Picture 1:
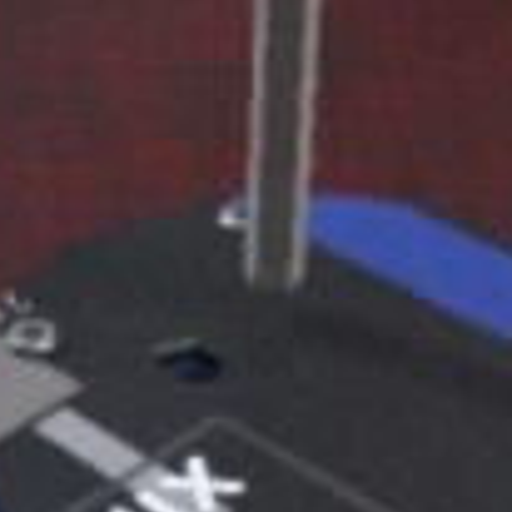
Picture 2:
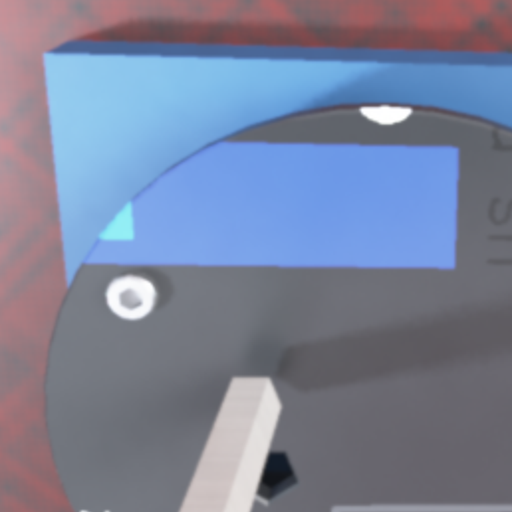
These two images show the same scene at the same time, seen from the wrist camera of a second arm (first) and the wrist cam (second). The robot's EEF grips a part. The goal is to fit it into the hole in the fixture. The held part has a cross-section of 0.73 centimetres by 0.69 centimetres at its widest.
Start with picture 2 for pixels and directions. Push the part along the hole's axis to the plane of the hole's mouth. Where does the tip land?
(259, 377)

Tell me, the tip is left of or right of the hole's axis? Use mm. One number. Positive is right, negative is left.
-4.7

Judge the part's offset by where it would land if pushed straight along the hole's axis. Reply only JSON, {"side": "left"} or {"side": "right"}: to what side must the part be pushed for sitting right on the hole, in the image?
{"side": "right"}

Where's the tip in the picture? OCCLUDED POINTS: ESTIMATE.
(252, 395)

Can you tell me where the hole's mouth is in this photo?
(266, 476)

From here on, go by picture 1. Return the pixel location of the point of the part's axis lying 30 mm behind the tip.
(284, 67)

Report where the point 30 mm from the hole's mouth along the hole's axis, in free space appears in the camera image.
(206, 147)

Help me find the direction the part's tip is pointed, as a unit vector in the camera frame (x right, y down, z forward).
[-0.02, 0.83, 0.56]

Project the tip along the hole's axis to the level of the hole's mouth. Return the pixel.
(270, 308)

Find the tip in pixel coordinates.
(273, 280)

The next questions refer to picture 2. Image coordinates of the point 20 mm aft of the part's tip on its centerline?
(214, 506)

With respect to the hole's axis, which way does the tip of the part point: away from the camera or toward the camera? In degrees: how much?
Toward, 2 degrees

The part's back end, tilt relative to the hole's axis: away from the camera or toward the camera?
Away

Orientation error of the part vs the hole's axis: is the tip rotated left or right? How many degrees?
Right, 1 degree

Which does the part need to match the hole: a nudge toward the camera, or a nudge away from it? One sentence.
It needs a nudge away from the camera.

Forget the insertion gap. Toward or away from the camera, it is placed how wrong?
Too much toward the camera

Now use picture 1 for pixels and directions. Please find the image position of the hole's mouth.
(191, 361)
